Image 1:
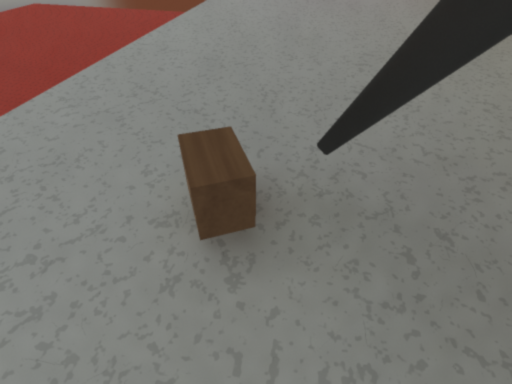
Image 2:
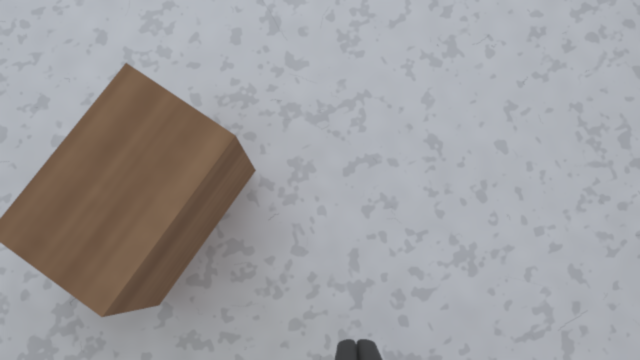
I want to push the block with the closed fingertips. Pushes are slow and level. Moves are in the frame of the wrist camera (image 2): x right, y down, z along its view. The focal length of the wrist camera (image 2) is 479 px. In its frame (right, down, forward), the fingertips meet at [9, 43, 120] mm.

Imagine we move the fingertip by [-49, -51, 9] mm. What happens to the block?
It slides, and turns counterclockwise by about 30° (seen from above).
